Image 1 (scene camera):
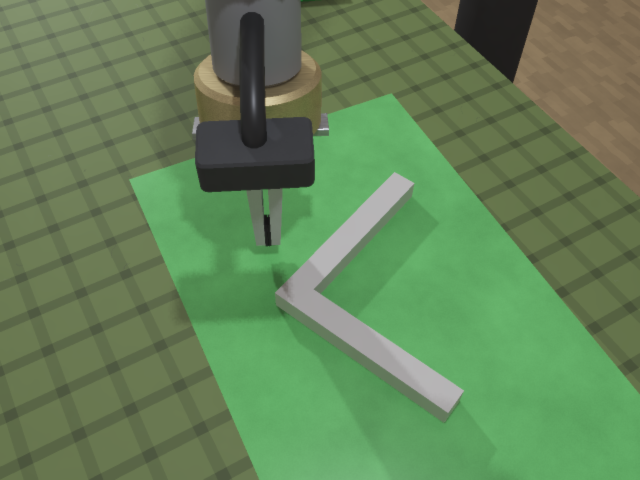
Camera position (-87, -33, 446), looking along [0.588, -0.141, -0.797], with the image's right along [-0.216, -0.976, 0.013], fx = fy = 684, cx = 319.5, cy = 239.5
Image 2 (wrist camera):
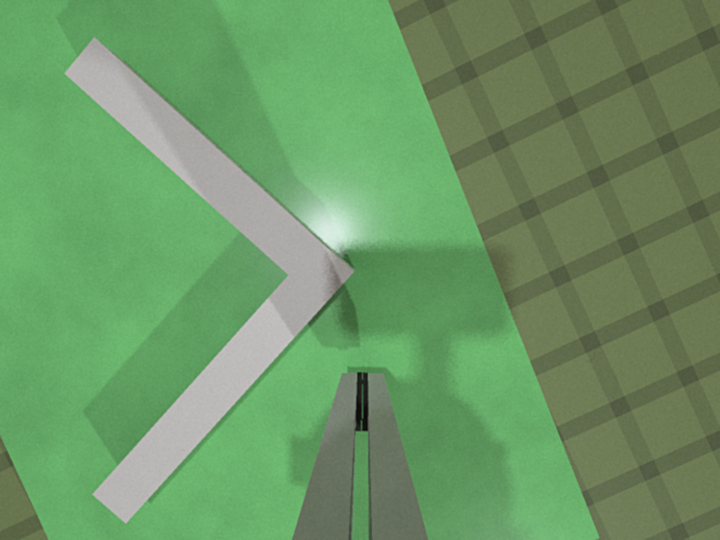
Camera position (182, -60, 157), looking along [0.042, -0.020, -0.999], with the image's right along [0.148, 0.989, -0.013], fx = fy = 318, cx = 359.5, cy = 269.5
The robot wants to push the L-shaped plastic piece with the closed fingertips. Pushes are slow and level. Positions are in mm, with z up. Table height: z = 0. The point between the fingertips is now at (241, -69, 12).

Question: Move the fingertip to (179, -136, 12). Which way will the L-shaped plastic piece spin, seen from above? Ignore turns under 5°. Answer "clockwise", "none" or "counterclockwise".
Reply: none

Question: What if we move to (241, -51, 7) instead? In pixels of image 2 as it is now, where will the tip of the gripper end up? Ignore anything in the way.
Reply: (400, 375)

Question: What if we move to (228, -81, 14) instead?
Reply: (333, 361)
